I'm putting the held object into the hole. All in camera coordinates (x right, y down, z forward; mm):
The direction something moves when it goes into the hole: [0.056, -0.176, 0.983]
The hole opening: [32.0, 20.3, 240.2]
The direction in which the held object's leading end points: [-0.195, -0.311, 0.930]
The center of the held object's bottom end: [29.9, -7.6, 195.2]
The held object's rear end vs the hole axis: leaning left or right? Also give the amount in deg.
Right, 14°
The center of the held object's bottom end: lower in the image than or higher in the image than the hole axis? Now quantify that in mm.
Higher, 35 mm
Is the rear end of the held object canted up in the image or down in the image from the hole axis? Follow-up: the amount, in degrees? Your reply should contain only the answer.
Down, 8°
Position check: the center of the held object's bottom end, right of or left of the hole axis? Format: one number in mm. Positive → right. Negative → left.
0
